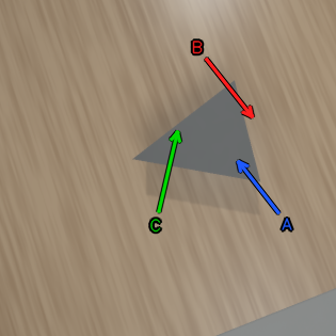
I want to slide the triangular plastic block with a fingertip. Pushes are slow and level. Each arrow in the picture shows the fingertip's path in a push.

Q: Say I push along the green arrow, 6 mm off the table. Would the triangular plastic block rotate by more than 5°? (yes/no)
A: yes
